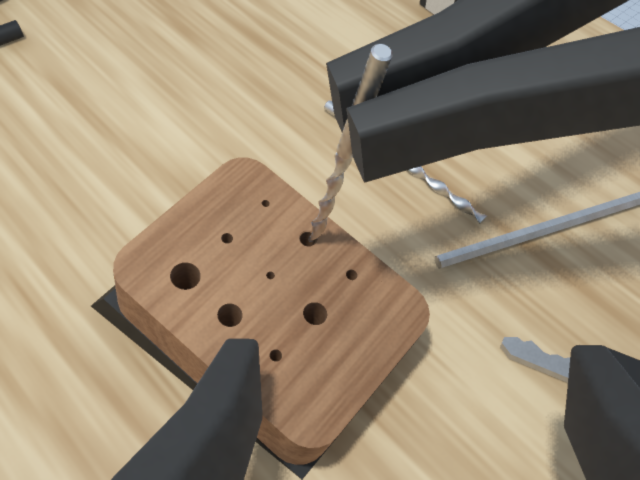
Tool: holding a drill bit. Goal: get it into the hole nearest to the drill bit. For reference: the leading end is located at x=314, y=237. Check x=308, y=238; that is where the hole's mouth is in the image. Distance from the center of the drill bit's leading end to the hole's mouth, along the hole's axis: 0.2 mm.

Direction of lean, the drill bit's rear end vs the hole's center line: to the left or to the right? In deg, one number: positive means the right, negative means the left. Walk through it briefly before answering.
Leading end at x=314, y=237
50 mm back along its center line: x=362, y=104
If it were straight, that would be at x=362, y=104
The difference has a component of 0.0 px to the left
At about 5.63 px/mm, that's 0.0 / 5.63 = 0.0 mm
Its rear end leans asin(0.0 / 50) = 0° that way
Answer: 0

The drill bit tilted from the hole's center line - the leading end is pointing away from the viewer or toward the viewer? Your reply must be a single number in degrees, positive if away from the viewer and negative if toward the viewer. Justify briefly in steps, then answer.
If it were straight, the drill bit would be seen about 30° from end-on
It's seen about 30° from end-on
Its rear end leans 30 - 30 = 0°
Answer: 0

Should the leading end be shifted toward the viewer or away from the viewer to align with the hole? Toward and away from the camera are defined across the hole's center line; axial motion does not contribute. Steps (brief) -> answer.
Leading end at x=314, y=237, hole at x=308, y=238
Gap along the axis ≈ 0.2 mm
Pushed straight in, it lands at x=313, y=237
Its miss has a component of 3.2 px away from the viewer
Scale that way ≈ 3.65 px/mm
Offset = 3.2 / 3.65 = 0.9 mm
Answer: toward
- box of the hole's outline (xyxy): [299, 231, 316, 245]
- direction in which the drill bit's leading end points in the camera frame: [-0.18, 0.47, 0.87]
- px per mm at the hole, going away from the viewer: 3.7
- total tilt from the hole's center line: 0°
